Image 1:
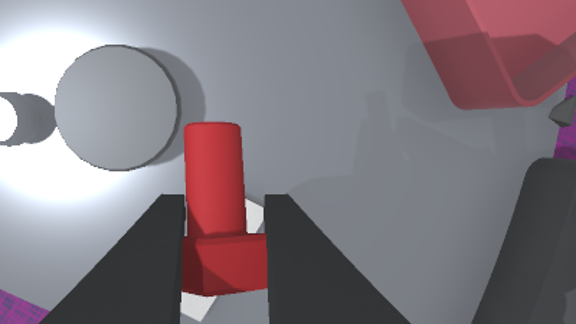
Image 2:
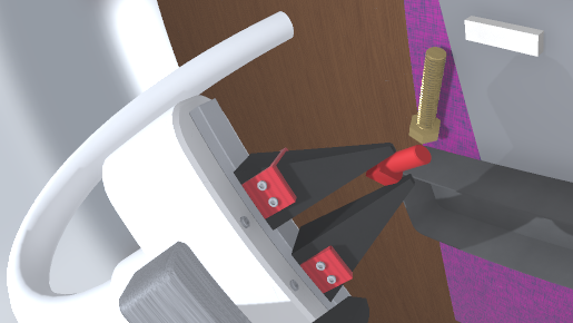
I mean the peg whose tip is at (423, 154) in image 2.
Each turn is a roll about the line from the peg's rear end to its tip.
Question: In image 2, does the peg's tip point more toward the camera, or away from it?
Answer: Toward
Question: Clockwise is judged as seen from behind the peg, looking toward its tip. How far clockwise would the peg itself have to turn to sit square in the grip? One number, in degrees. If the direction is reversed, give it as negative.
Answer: -32
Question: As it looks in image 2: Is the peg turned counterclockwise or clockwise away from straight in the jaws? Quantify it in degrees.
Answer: Counterclockwise, 32°
